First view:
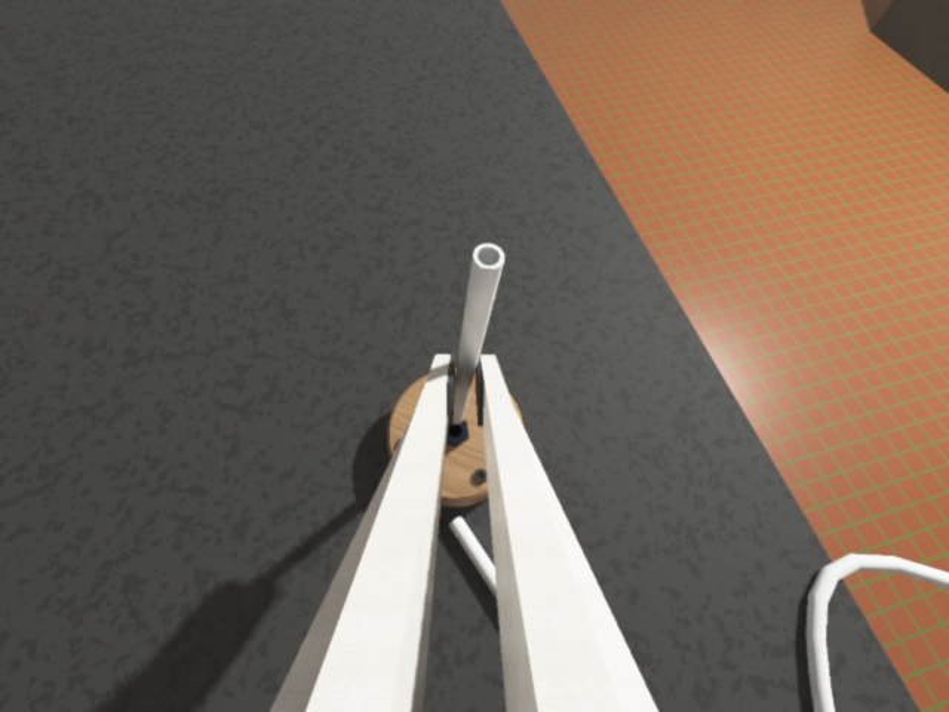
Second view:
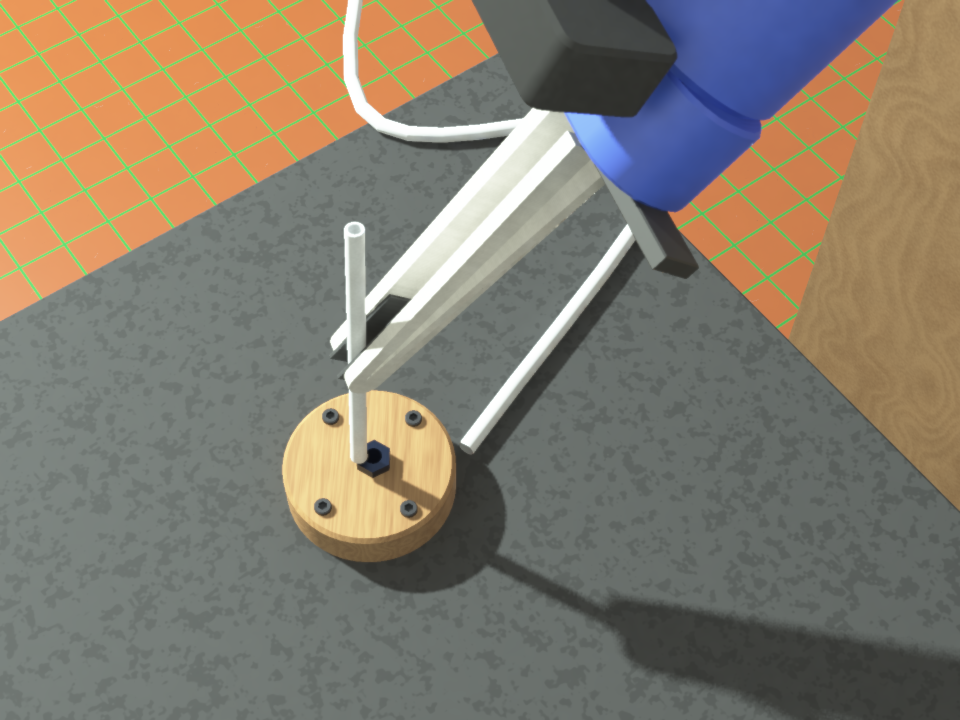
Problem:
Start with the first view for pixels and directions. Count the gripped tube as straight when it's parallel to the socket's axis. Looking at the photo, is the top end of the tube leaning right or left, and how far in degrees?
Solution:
Right, 4°
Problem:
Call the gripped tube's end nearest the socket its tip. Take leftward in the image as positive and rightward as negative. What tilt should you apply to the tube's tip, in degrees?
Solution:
-4°
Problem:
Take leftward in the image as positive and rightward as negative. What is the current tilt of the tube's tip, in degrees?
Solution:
4°
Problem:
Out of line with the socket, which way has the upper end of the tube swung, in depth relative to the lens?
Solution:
Toward the lens
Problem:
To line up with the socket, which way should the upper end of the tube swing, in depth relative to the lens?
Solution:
Away from the lens
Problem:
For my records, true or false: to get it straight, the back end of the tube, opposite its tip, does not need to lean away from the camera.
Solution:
False
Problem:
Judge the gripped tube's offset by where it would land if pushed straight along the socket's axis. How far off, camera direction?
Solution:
5.3 mm too far from the camera.
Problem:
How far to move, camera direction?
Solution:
5.3 mm toward the camera.
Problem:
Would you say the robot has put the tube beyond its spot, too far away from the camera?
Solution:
Yes
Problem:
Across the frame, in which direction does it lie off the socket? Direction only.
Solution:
right
